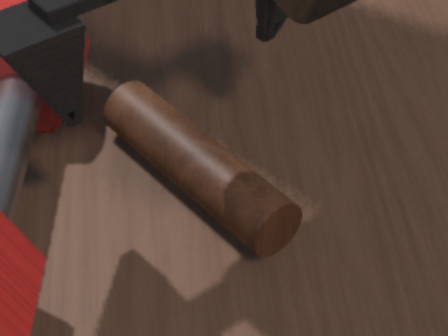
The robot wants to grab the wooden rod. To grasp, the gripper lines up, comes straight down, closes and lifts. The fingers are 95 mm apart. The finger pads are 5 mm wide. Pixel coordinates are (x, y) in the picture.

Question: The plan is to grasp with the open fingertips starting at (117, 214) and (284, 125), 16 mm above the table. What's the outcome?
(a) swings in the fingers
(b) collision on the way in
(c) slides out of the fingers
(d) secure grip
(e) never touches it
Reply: d
